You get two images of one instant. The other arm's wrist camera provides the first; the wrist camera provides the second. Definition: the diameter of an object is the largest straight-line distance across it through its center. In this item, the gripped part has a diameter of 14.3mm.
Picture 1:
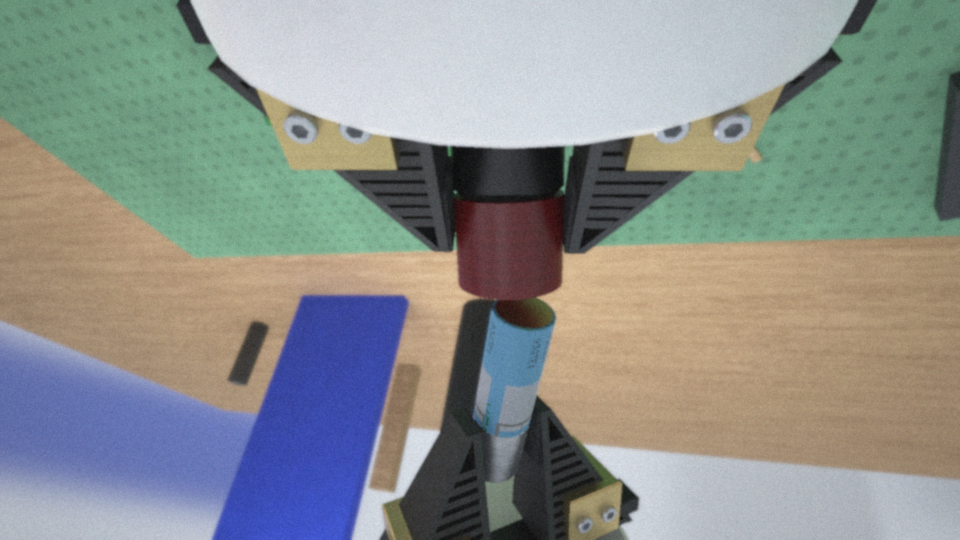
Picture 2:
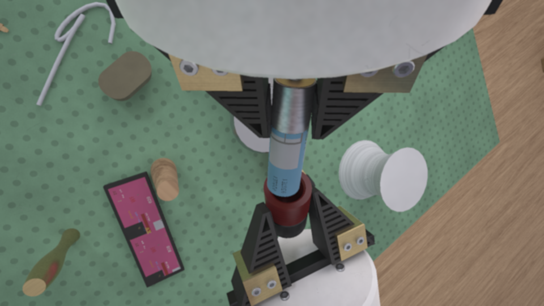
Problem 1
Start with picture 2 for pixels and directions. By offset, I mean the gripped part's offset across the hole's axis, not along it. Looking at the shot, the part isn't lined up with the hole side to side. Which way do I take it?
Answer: Right
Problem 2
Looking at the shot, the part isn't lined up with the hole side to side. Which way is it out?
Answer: Left
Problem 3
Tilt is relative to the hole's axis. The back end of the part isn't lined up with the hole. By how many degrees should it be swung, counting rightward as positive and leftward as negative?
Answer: -5°
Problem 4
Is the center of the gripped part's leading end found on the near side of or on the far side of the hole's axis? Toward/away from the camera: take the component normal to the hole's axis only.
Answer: near side
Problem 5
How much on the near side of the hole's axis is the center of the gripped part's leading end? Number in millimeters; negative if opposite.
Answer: 2.7
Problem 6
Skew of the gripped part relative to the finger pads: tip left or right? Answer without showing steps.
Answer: left
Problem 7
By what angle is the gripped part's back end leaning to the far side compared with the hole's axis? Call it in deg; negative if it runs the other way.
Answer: 14
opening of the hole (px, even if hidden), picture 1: (510, 280)
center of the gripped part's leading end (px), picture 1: (524, 310)
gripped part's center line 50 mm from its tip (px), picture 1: (492, 460)
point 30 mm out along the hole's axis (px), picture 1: (512, 397)
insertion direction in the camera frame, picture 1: [-0.04, -0.94, -0.33]
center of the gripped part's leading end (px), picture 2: (283, 185)
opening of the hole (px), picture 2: (287, 187)
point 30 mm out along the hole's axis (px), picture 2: (288, 147)
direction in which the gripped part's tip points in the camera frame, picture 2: [-0.05, 0.77, 0.63]
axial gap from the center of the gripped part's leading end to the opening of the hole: 6.5 mm
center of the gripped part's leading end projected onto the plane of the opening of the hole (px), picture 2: (283, 192)
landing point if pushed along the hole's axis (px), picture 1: (524, 282)
